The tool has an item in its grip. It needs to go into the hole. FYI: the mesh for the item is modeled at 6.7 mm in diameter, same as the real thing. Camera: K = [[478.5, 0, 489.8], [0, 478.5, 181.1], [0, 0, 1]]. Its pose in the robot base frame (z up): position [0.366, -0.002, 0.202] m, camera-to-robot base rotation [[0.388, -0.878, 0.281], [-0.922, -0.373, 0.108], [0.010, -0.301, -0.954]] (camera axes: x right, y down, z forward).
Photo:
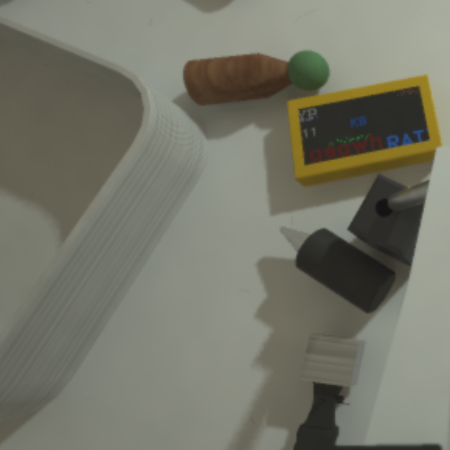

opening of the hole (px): [384, 207]
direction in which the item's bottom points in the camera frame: [-0.53, 0.17, 0.83]
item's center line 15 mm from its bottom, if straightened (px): [387, 191]
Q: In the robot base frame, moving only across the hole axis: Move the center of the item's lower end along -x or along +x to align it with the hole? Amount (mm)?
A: 3.2 mm -x
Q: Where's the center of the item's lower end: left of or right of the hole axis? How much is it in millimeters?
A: 4.4 mm right
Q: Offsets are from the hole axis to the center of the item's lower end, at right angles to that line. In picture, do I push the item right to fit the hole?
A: No
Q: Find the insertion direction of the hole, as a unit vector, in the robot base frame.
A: [0.00, 0.00, -1.00]
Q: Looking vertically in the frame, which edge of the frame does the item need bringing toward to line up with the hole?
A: The bottom edge
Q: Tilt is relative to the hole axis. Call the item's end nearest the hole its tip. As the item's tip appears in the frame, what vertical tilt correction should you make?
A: Tip tilted down
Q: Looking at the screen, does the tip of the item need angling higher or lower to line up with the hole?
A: Lower
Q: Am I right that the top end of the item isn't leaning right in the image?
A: No
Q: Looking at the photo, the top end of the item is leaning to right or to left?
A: right
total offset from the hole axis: 4.7 mm
